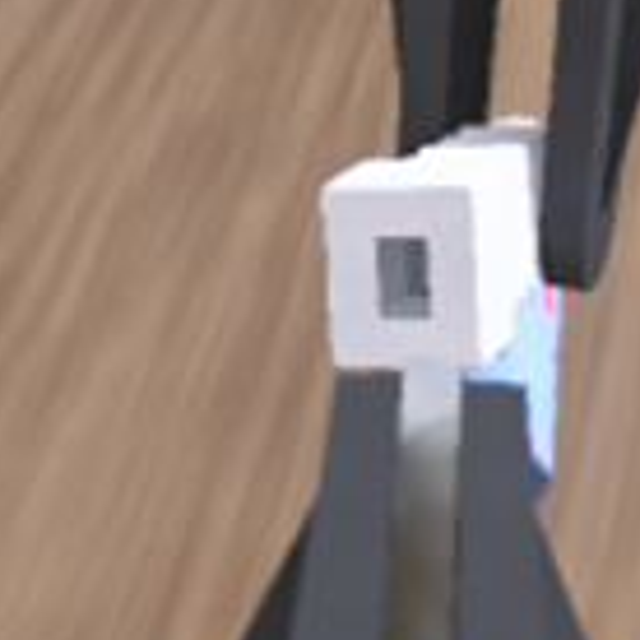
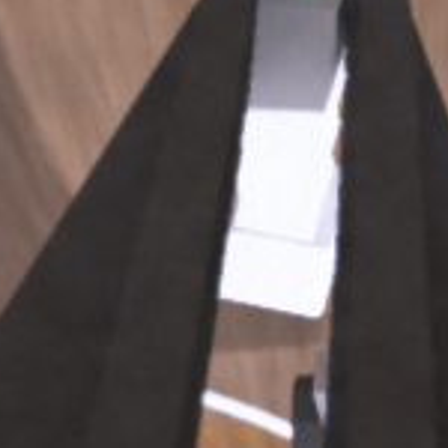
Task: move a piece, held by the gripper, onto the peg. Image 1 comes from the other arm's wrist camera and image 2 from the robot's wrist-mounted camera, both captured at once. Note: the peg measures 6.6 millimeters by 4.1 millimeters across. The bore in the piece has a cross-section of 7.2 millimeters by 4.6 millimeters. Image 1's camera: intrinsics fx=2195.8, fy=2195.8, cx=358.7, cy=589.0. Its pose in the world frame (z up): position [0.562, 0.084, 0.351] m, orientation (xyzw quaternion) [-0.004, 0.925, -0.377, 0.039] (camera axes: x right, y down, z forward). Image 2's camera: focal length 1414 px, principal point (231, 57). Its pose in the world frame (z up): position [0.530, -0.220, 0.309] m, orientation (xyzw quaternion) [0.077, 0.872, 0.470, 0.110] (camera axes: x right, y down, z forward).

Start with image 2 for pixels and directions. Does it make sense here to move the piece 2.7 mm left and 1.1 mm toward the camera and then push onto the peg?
No. That move goes the wrong way. Swing the piece's tail end 16.6° left and 6.5° toward the camera, pivoting on its leading end. Twist it 8.0° counterclockwise, as seen from its tail end. Move the piece 2.7 mm right and 1.1 mm toward the camera. Then slide it straight on.
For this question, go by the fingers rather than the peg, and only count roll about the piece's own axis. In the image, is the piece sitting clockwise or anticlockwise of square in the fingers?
clockwise
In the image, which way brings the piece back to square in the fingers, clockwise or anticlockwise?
anticlockwise
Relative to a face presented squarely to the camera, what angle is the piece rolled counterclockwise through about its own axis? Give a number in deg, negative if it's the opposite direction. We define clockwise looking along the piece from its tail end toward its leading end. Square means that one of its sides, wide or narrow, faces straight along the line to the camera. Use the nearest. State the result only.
-7.7
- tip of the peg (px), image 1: (430, 397)
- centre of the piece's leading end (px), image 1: (403, 278)
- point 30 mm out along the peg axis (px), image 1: (439, 240)
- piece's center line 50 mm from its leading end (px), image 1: (533, 176)
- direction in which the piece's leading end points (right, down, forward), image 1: [-0.29, 0.34, -0.89]
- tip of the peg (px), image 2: (329, 370)
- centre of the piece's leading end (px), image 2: (277, 264)
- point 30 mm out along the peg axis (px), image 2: (289, 224)
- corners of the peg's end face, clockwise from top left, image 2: (315, 350), (345, 349), (344, 391), (313, 392)
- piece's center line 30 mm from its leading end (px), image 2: (299, 61)
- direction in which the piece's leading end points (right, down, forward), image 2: [-0.06, 0.84, 0.54]
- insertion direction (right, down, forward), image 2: [0.20, 0.73, 0.66]
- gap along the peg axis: 22.4 mm
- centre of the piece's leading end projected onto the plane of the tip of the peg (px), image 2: (308, 369)
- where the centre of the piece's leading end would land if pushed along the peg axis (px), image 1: (392, 399)
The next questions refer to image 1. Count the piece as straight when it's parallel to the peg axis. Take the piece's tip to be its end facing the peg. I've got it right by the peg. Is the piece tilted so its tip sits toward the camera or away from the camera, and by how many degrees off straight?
Tip toward the camera, 10.4°
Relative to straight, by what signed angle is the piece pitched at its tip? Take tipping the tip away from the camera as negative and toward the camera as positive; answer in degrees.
+10.4°
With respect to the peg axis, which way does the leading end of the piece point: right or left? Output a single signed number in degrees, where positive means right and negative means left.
-14.5
